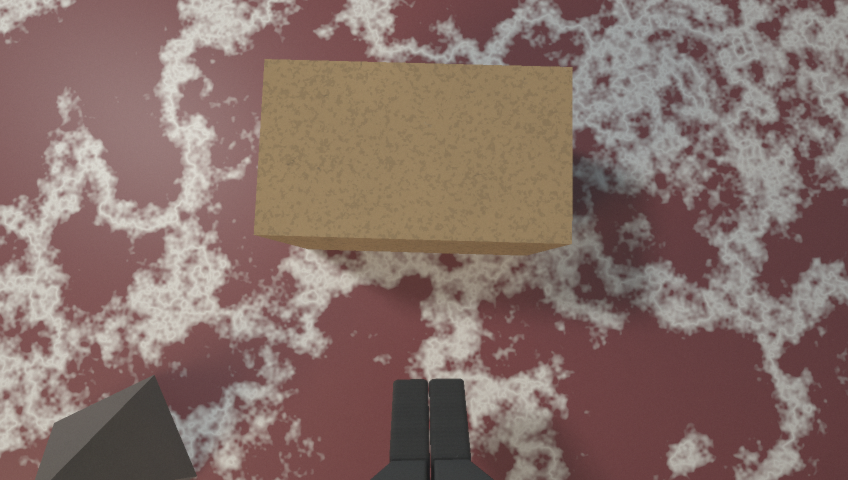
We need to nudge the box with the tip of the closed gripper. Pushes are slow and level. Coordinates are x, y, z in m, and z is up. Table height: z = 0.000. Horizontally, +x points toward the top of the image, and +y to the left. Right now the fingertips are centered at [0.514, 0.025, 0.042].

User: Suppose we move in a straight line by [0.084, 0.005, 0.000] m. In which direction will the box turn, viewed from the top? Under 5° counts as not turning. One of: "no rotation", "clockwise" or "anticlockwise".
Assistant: no rotation

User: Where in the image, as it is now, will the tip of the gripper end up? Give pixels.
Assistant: [413, 126]

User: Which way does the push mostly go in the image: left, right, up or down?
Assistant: up

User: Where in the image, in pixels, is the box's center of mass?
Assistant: [417, 173]

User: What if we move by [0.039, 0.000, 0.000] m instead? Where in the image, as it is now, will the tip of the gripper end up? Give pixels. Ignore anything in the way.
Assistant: [428, 272]

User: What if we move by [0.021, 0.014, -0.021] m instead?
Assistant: [386, 328]

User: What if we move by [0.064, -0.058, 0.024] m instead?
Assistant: [655, 174]

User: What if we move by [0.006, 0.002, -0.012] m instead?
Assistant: [422, 376]
